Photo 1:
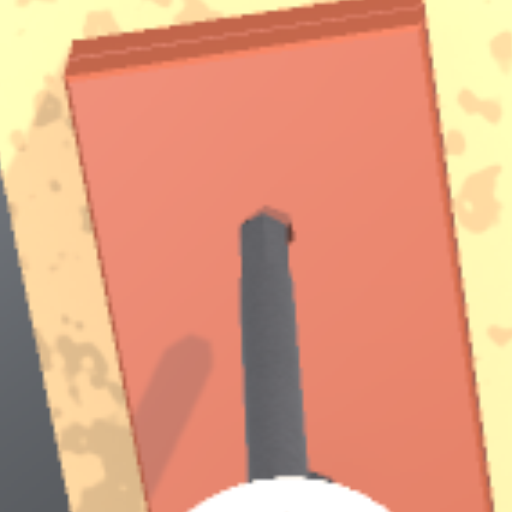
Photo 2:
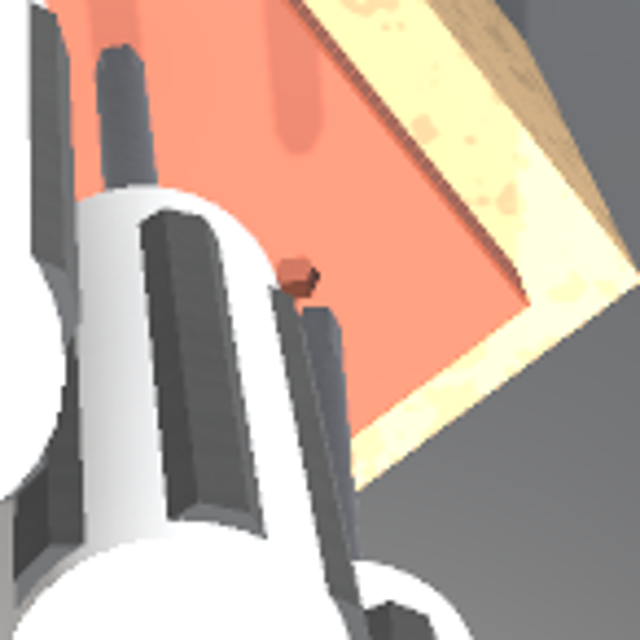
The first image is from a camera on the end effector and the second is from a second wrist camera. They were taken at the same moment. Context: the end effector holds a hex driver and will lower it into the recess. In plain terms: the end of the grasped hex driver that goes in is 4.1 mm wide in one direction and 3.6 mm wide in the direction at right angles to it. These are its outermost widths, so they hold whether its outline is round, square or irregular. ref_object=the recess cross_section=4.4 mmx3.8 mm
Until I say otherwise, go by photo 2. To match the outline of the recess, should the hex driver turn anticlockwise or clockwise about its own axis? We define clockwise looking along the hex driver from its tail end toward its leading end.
anticlockwise
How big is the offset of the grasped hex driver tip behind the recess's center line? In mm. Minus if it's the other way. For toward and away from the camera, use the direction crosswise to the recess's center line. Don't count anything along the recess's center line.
2
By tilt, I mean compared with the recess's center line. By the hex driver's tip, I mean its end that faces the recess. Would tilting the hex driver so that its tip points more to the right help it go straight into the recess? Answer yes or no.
no
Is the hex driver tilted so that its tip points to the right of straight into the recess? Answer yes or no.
yes
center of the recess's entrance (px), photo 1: (269, 230)
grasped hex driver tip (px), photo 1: (263, 236)
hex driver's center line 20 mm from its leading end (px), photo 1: (269, 339)
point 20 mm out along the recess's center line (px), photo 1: (260, 328)
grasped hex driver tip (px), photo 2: (316, 325)
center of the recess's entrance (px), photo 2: (295, 278)
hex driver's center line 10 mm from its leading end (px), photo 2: (319, 373)
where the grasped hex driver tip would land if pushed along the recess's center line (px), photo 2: (310, 297)
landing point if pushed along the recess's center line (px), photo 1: (265, 205)
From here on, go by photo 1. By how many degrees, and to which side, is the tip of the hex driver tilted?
3° to the left
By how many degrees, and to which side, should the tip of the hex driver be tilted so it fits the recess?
3° to the right
